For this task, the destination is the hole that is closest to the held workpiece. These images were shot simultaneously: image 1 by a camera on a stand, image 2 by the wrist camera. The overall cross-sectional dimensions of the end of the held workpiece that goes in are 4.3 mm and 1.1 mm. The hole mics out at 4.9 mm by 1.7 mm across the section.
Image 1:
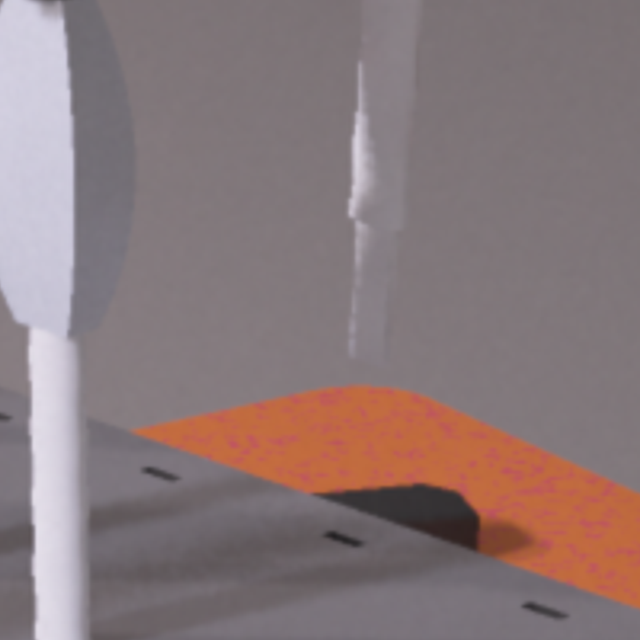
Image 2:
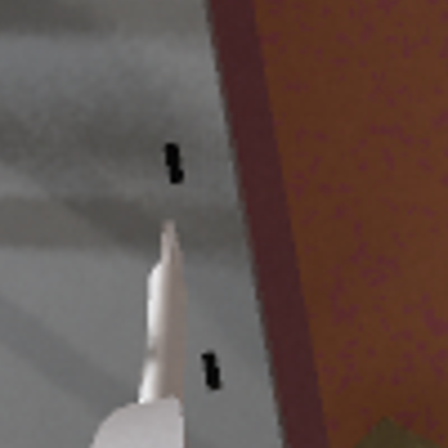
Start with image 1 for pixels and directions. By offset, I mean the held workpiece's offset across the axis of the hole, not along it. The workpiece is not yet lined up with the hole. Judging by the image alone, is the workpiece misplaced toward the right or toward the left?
Toward the right

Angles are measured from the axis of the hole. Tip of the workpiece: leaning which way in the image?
Left

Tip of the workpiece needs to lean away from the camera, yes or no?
No

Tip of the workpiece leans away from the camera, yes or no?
Yes

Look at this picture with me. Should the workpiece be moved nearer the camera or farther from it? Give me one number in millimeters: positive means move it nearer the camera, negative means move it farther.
-2.6 mm

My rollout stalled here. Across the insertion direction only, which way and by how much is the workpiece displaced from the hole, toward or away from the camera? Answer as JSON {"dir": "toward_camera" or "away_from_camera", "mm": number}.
{"dir": "toward_camera", "mm": 2.6}
